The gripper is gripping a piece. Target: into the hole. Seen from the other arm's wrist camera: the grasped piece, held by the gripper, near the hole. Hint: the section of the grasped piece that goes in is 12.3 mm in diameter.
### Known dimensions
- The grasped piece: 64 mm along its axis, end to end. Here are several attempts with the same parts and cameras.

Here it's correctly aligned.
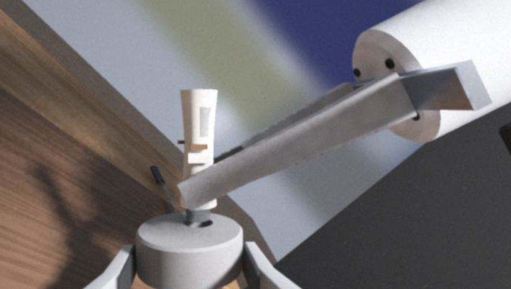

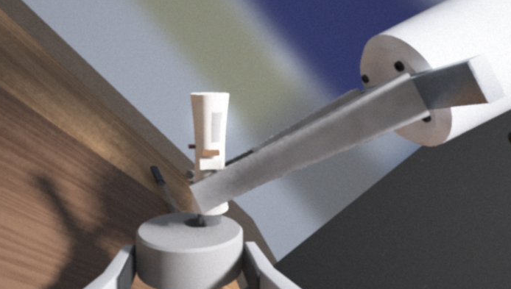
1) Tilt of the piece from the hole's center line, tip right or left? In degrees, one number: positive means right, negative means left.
0

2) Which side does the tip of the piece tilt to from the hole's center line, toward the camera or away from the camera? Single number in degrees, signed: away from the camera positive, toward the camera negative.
5
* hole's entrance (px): (198, 222)

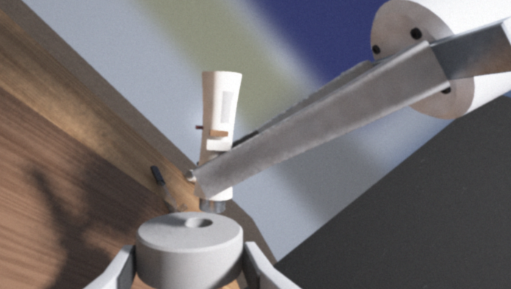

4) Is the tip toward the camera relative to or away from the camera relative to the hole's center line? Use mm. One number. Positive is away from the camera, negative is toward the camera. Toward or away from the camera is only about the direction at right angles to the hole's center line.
-9

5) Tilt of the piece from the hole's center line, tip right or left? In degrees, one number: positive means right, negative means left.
-4

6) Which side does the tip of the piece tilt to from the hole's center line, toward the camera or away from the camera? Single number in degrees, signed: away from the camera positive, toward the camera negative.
1
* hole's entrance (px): (198, 222)

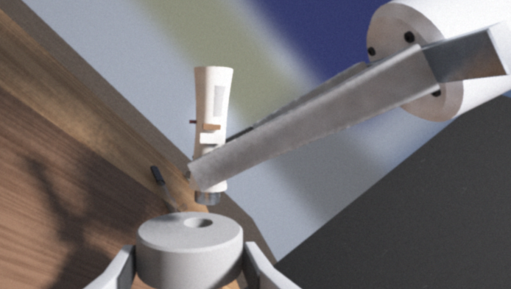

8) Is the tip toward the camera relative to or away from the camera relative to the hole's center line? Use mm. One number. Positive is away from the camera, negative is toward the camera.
-5

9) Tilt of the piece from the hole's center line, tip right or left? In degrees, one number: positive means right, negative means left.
-2

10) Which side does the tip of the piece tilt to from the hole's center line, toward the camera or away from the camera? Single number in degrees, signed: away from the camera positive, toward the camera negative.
1
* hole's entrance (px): (198, 222)
